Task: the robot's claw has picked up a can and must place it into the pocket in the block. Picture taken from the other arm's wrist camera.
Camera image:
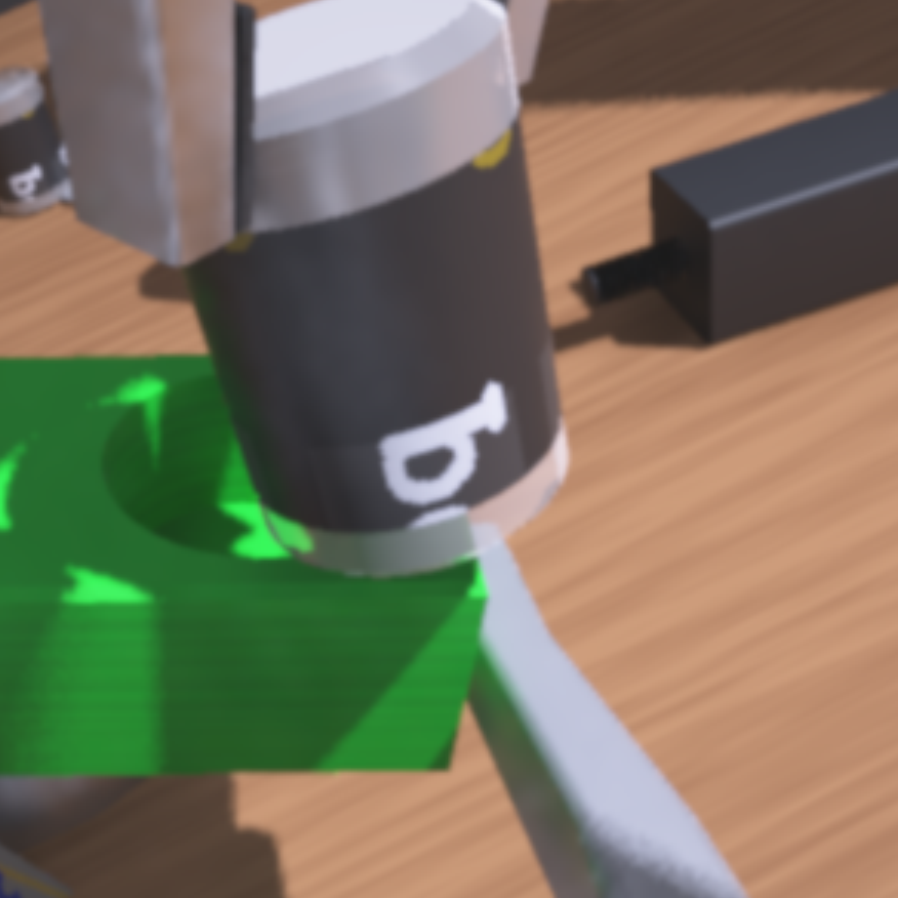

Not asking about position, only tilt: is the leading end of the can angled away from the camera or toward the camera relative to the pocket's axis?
toward

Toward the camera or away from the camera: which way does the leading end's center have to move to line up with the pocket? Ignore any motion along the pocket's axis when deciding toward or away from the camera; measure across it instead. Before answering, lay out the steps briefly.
Leading end at (413, 494), pocket at (250, 456)
Gap along the axis ≈ 7.8 mm
Pushed straight in, it lands at (404, 554)
Its miss has a component of 87.0 px toward the camera
Scale that way ≈ 6.17 px/mm
Offset = 87.0 / 6.17 = 14.1 mm
Final answer: away

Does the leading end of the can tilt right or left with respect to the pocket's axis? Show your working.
Leading end at (413, 494)
30 mm back along its center line: (342, 193)
If it were straight, that would be at (457, 196)
The difference has a component of 112.7 px left
At about 12.78 px/mm, that's 112.7 / 12.78 = 8.8 mm
Its tail end leans asin(8.8 / 30) = 17° that way, so its leading end points right
Final answer: right

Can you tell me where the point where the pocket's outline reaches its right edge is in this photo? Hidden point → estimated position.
(400, 466)

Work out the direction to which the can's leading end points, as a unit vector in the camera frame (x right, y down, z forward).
[0.30, 0.77, 0.57]

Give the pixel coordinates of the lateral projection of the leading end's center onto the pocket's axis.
(251, 397)
